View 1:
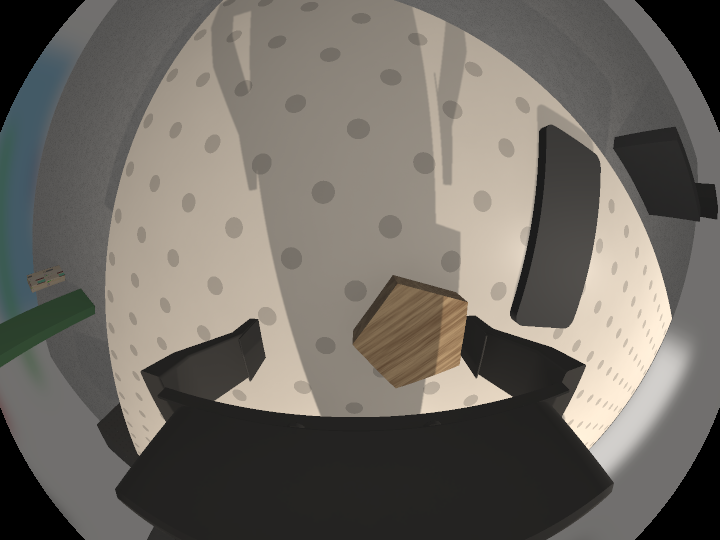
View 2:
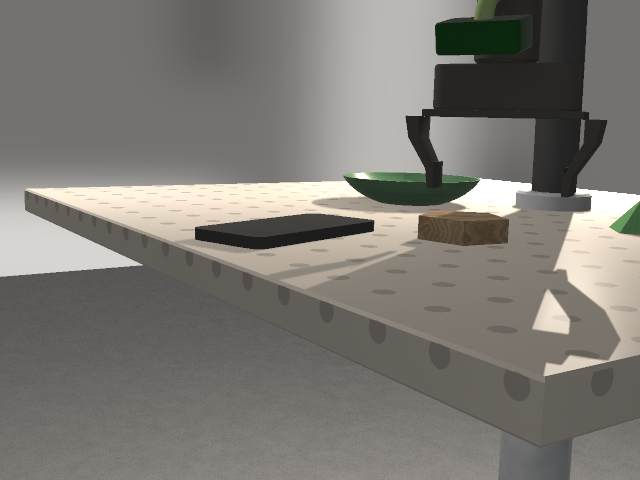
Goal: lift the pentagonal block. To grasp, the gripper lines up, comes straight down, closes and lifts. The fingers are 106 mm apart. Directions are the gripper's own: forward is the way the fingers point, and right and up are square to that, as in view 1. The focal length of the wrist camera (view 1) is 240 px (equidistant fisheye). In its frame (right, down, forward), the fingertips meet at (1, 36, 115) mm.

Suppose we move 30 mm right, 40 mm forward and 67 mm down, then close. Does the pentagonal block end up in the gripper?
No
